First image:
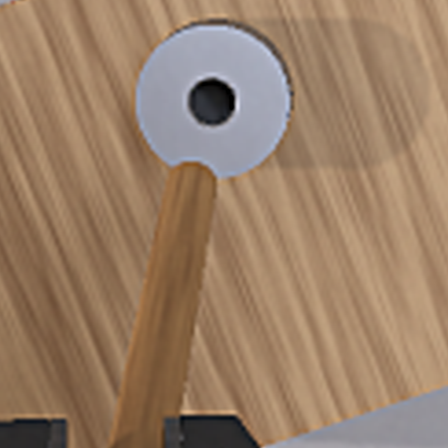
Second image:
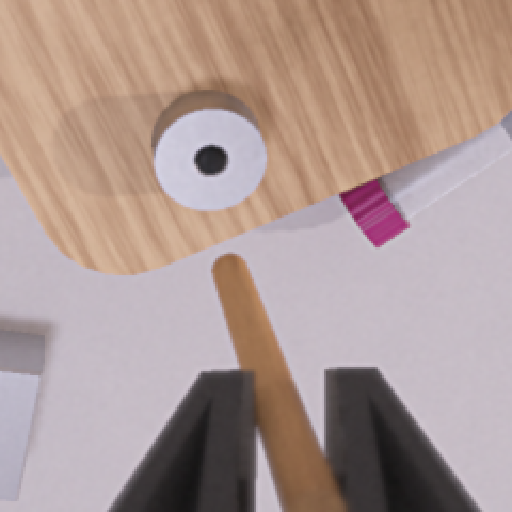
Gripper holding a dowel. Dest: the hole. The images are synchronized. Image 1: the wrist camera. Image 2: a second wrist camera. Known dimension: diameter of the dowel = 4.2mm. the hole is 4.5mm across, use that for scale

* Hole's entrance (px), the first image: (212, 102)
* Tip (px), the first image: (191, 184)
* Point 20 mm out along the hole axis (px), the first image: (193, 133)
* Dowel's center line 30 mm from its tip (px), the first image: (154, 378)
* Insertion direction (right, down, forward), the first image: [0.11, -0.20, 0.97]
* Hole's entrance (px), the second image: (211, 161)
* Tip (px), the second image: (229, 270)
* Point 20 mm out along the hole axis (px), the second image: (226, 231)
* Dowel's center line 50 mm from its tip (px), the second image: (290, 444)
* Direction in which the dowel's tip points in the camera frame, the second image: [-0.16, -0.24, 0.96]
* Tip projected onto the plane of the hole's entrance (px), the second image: (202, 147)
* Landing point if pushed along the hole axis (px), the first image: (222, 124)

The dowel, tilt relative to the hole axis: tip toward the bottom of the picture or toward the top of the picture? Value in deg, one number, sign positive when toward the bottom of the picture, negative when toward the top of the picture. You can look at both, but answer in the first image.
-15

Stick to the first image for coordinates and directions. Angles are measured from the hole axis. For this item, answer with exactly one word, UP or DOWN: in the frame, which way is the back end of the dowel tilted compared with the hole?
DOWN

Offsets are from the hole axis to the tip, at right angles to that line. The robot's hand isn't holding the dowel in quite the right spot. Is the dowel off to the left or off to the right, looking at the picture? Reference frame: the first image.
It's off to the right.

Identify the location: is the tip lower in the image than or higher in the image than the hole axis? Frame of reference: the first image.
Lower

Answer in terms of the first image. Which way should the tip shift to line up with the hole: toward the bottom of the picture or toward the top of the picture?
Up
